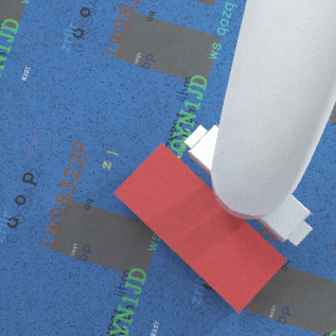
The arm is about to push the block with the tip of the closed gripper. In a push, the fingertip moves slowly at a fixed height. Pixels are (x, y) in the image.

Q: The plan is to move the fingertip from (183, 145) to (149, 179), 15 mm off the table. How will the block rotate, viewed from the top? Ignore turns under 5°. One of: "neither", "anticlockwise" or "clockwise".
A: anticlockwise
